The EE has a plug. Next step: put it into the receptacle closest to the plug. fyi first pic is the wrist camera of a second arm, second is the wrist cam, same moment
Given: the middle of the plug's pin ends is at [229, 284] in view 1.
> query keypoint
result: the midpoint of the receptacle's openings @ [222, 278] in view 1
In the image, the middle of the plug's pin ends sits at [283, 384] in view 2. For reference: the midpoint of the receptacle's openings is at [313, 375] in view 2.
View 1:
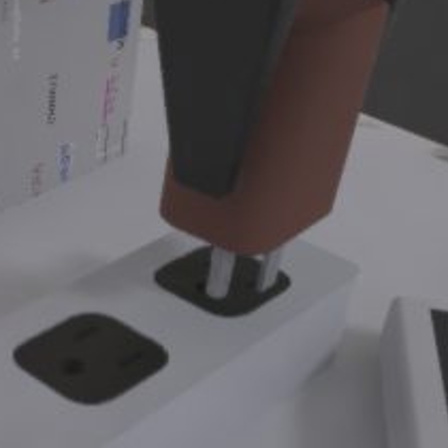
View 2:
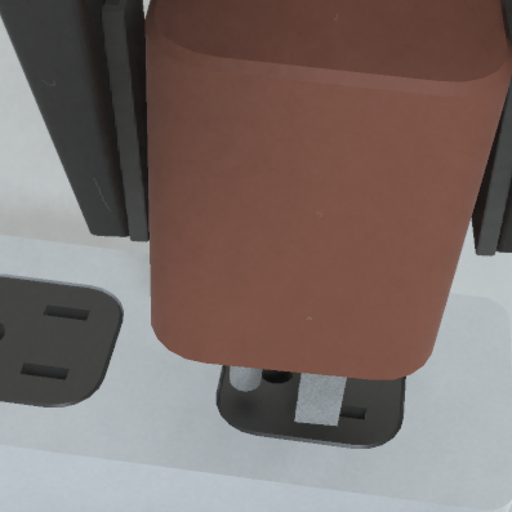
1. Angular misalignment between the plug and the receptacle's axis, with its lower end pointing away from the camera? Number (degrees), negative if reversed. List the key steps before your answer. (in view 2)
If it were straight, the plug would be seen about 40° from end-on
It's seen about 40° from end-on
Its upper end leans 40 - 40 = 0°
=> 0

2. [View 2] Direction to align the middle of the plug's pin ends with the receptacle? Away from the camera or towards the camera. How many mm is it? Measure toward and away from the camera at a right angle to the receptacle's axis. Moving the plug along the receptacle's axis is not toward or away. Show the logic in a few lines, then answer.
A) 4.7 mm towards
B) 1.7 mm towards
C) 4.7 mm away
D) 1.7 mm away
View 2: lower end at [283, 384], receptacle at [313, 375]
View 1: lower end at [229, 284], receptacle at [222, 278]
Let g be the gap along the axis, d the offset away from view 2's camera, and s the offset to the right in view 2
s ≈ -4.4 mm
In view 2 it looks -2.0 mm out along the axis: 0.66 g + 0.75 d + 0.02 s = -2.0
In view 1 it looks 1.9 mm across the axis (right is positive): -0.87 d + 0.49 s = 1.9
Solving: g = 2.4 mm, d = -4.7 mm
=> C

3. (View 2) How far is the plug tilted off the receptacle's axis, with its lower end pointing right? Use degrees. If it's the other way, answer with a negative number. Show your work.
Lower end at [283, 384]
50 mm back along its center line: [319, 110]
If it were straight, that would be at [309, 106]
The difference has a component of 10.8 px right
At about 8.65 px/mm, that's 10.8 / 8.65 = 1.2 mm
Its upper end leans asin(1.2 / 50) = 1° that way, so its lower end points left
=> -1

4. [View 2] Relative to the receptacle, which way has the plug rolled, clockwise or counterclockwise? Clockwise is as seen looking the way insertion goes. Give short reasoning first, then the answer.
Across its lower end, its midline runs from [229, 379] to [337, 390]
Matched to the receptacle, that would run from [230, 376] to [337, 392]
So it's rolled about 4° counterclockwise
=> Counterclockwise

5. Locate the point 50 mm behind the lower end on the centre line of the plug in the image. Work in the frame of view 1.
[277, 71]

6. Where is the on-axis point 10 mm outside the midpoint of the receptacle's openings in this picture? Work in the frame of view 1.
[229, 242]

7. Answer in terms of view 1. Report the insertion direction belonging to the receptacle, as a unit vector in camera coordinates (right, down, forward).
[-0.03, 0.80, 0.61]

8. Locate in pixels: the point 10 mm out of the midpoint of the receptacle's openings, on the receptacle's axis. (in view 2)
[319, 331]

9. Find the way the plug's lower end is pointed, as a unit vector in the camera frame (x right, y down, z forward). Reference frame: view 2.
[-0.09, 0.66, 0.74]

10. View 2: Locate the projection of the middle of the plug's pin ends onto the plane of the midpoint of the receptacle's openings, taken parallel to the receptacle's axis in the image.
[282, 395]

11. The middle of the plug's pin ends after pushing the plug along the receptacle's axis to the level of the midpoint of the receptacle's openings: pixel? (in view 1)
[227, 293]
